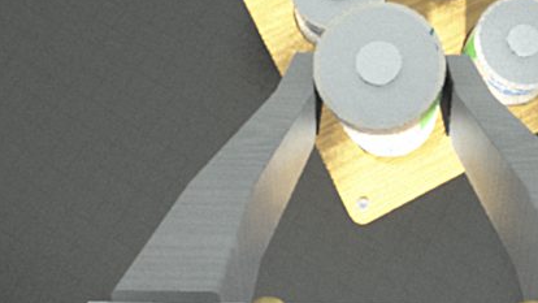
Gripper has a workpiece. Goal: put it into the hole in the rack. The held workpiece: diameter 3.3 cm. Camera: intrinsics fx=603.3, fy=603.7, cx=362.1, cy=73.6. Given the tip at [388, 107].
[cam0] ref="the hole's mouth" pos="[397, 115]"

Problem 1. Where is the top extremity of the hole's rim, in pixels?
[396, 68]
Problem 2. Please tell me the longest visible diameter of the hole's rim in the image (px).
99 px
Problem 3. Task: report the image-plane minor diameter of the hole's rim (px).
96 px
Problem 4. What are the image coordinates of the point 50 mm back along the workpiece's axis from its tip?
[381, 74]
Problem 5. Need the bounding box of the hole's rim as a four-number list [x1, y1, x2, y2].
[348, 68, 446, 165]
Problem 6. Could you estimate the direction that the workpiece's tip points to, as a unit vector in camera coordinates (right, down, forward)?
[0.08, 0.23, 0.97]
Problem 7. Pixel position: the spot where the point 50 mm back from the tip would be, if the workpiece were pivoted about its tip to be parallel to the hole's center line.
[396, 70]
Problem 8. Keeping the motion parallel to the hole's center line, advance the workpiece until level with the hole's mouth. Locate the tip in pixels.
[387, 112]
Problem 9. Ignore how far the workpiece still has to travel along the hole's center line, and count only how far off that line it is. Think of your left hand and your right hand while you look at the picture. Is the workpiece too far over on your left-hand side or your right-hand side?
It's too far over on the left-hand side.
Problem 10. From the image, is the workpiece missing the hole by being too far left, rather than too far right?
Yes
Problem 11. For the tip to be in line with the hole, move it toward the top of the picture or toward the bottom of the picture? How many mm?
down, 1 mm
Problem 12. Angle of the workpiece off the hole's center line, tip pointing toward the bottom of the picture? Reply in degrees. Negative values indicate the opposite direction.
-1
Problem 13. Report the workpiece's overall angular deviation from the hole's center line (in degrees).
5°
